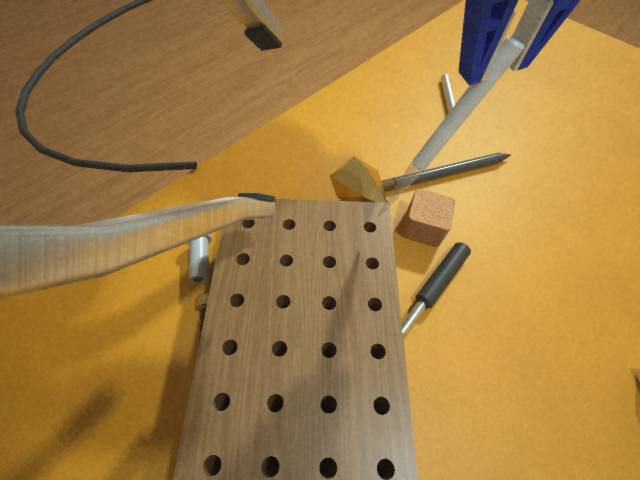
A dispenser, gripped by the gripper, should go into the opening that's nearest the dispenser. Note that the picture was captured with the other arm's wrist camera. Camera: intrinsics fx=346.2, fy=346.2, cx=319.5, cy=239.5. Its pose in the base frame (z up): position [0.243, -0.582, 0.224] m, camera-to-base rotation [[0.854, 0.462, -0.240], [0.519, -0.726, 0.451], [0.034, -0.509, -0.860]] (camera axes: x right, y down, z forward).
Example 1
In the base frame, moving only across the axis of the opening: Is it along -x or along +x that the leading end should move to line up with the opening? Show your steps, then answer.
Move right ≈ -2.6 mm, along [0.97, 0.22, 0.00]
Move farther from the camera ≈ 2.1 mm, along [-0.22, 0.97, 0.00]
x: -2.6 × 0.97 + 2.1 × -0.22 = -3.0 mm
So: -x
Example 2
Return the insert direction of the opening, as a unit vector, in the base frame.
[0.00, 0.00, -1.00]
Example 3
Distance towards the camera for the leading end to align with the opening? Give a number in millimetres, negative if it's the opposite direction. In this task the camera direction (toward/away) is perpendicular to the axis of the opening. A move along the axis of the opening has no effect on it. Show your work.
Leading end at [377, 216], opening at [370, 227]
Gap along the axis ≈ 15.5 mm
Pushed straight in, it lands at [373, 231]
Its miss has a component of 2.8 px closer to the camera
Scale that way ≈ 1.35 px/mm
Offset = 2.8 / 1.35 = 2.1 mm
So: -2.1
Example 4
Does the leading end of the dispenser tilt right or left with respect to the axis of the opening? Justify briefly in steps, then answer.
Leading end at [377, 216]
50 mm back along its center line: [430, 149]
If it were straight, that would be at [397, 153]
The difference has a component of 31.6 px right
At about 2.21 px/mm, that's 31.6 / 2.21 = 14.3 mm
Its upper end leans asin(14.3 / 50) = 17° that way, so its leading end points left
So: Left
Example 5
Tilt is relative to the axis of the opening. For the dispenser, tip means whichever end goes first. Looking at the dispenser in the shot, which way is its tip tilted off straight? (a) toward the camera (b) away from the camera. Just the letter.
a
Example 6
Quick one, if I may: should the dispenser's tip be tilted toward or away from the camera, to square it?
Away
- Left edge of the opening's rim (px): [363, 225]
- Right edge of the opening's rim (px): [376, 229]
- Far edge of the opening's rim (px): [371, 222]
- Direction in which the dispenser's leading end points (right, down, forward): [-0.38, 0.58, 0.72]
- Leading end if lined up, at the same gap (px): [374, 212]
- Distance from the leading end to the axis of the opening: 3.3 mm
